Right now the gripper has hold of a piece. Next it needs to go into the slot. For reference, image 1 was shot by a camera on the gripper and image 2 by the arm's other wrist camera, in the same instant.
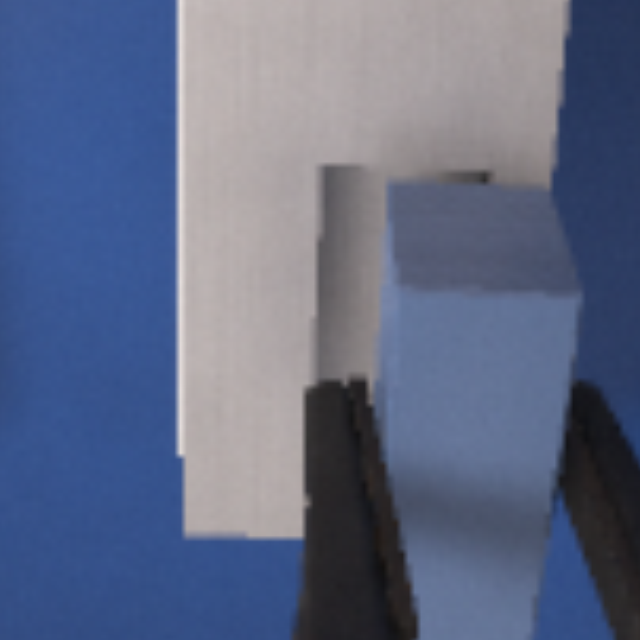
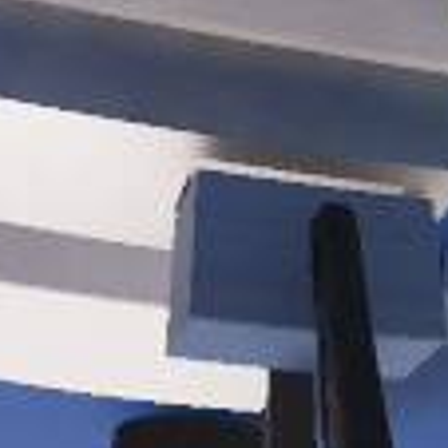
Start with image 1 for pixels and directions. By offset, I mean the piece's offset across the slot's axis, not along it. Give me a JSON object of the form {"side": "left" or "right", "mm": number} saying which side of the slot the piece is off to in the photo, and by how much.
{"side": "right", "mm": 6}

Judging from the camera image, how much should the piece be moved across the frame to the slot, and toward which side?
6 mm toward the left
